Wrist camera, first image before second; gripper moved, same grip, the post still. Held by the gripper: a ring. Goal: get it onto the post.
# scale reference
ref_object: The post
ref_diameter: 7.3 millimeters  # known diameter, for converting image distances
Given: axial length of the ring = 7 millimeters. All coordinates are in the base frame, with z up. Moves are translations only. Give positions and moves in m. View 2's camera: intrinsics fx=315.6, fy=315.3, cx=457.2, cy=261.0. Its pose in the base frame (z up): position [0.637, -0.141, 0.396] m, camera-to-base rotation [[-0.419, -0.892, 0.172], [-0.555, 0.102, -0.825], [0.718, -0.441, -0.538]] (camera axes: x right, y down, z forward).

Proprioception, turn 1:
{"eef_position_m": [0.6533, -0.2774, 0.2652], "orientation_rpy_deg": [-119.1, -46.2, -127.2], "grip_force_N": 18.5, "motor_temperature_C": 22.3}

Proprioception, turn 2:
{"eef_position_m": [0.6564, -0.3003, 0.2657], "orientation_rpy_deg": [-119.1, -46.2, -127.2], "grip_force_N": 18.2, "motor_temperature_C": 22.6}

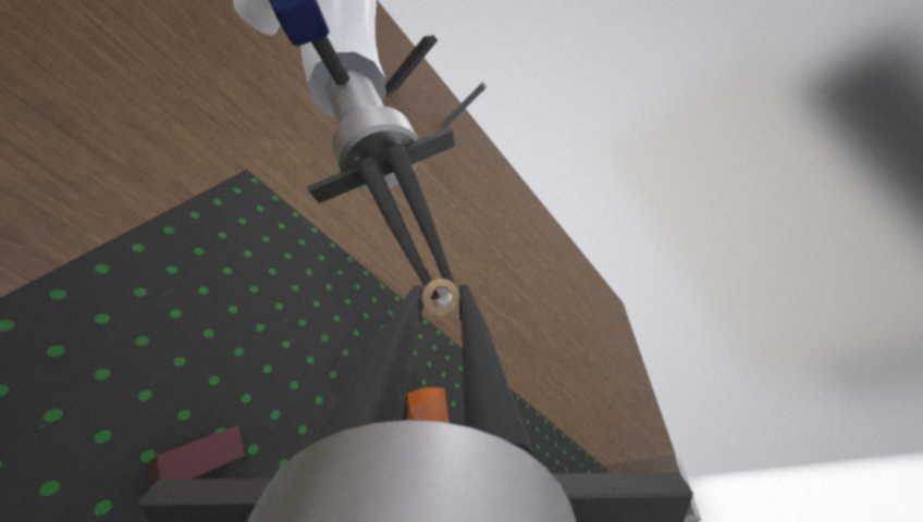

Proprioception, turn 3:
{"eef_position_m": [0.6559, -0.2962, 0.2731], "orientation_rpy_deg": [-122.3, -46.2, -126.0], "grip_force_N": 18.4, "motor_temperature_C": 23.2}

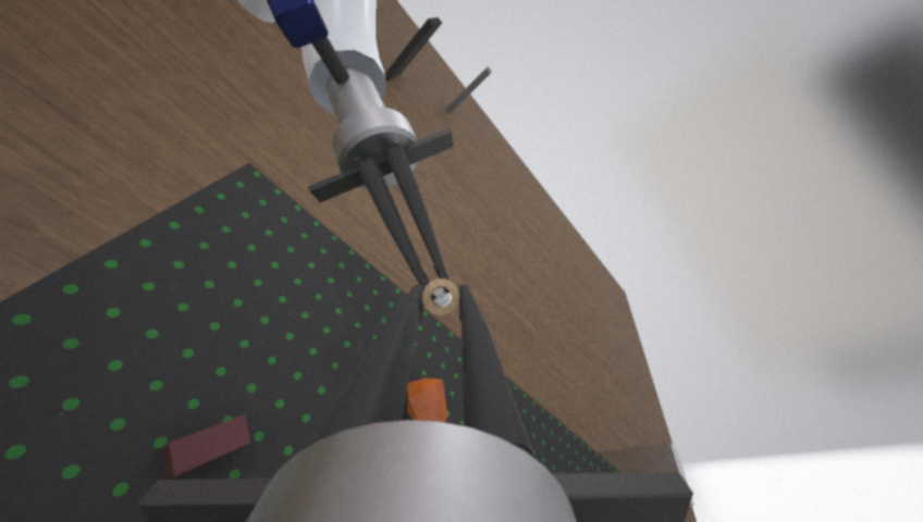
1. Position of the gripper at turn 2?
[0.6564, -0.3003, 0.2657]

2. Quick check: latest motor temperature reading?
23.2 C

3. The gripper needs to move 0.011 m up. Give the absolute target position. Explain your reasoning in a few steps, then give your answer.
Now at [0.6559, -0.2962, 0.2731]
Move by [0.0000, 0.0000, 0.0110]
x: 0.6559 + 0.0000 = 0.6559
y: -0.2962 + 0.0000 = -0.2962
z: 0.2731 + 0.0110 = 0.2841
=> [0.6559, -0.2962, 0.2841]
